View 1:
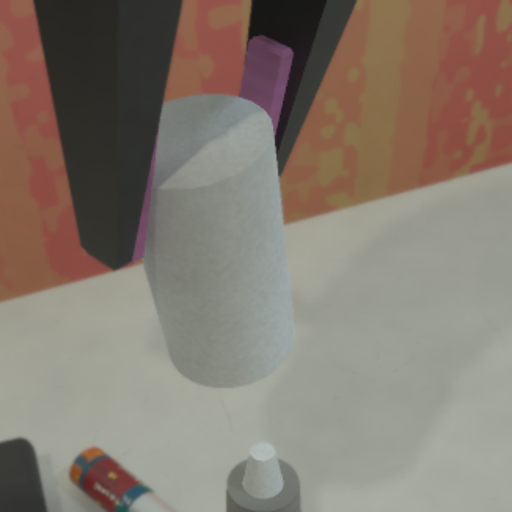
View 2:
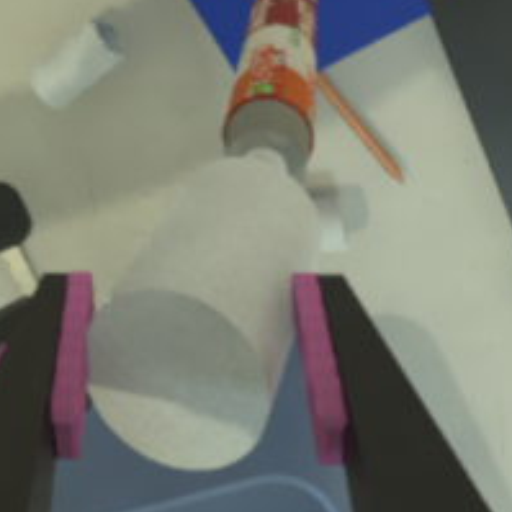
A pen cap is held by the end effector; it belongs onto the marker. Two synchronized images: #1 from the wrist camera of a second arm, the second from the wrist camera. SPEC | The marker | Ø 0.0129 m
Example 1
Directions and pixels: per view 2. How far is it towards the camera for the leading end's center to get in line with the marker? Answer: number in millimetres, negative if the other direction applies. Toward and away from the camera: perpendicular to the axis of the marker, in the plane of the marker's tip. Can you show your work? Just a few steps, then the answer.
View 2: leading end at [247, 226], marker at [261, 190]
View 1: leading end at [231, 341], marker at [262, 451]
Let g be the gap along the axis, d the offset away from view 2's camera, and s the offset to the right in view 2
s ≈ -1.1 mm
In view 2 it looks 4.3 mm out along the axis: 0.43 g + 0.9 d + 0.01 s = 4.3
In view 1 it looks 15.2 mm out along the axis: 0.68 g - 0.52 d + 0.51 s = 15.2
Solving: g = 19.7 mm, d = -4.6 mm
So: -4.6
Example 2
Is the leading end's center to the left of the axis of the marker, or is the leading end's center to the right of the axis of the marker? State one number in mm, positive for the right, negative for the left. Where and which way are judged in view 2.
-1.1
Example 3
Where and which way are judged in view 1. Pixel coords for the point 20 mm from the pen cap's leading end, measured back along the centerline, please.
[208, 222]
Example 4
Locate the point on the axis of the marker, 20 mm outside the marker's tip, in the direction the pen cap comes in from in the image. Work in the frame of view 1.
[260, 349]
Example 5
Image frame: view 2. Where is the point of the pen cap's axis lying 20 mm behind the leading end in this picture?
[203, 315]
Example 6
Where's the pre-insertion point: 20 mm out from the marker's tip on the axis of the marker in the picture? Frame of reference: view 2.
[251, 264]
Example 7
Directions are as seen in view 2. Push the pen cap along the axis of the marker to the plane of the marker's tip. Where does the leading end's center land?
[257, 158]
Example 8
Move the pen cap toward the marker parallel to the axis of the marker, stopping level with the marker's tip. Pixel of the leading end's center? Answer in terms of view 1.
[236, 440]
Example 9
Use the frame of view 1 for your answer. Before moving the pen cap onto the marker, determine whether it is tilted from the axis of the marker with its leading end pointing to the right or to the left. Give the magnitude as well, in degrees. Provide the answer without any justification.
right, 6°
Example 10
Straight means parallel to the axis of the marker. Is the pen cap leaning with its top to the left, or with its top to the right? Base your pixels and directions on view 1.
Top to the left
